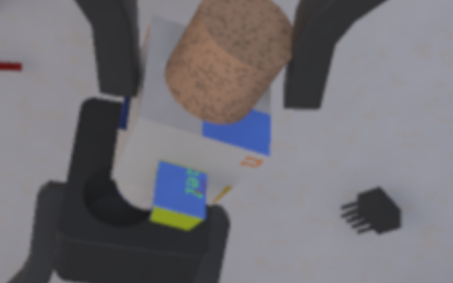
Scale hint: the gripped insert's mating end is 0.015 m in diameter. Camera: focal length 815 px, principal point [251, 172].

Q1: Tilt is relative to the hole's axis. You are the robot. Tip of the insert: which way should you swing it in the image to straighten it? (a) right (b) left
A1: a

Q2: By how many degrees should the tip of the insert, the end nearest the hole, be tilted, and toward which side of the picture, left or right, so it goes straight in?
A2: 12° to the right

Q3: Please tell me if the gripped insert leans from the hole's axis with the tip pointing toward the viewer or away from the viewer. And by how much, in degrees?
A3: 2° toward

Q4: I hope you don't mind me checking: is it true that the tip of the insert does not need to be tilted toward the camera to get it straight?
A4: Yes

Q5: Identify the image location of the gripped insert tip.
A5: [144, 183]

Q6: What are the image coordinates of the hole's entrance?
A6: [120, 195]

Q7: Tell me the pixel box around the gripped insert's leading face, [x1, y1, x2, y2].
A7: [116, 159, 172, 209]

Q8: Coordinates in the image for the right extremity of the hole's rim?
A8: [156, 202]

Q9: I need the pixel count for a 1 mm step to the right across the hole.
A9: 4.7

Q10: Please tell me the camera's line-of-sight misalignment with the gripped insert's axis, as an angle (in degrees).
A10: 37

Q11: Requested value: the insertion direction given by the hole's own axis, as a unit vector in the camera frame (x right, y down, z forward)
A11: [-0.23, 0.54, 0.81]

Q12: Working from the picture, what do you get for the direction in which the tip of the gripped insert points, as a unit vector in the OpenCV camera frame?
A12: [-0.43, 0.51, 0.75]

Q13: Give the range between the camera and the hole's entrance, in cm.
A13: 17.8 cm

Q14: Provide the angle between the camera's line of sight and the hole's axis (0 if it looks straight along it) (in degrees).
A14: 32

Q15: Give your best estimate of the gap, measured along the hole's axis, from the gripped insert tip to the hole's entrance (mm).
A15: 7

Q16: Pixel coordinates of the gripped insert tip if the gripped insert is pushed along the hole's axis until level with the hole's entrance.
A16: [140, 201]

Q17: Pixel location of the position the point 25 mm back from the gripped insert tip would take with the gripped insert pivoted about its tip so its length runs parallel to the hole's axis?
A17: [160, 111]
